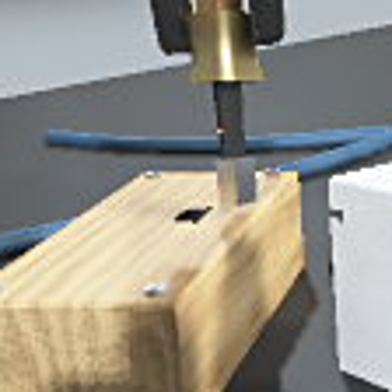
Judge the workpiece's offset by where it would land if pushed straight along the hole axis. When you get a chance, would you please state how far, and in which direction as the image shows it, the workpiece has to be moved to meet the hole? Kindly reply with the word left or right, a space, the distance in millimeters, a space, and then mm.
left 10.8 mm
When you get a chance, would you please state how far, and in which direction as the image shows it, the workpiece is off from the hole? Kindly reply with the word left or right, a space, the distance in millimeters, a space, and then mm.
right 10.8 mm
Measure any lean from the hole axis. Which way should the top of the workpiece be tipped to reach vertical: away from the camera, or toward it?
toward
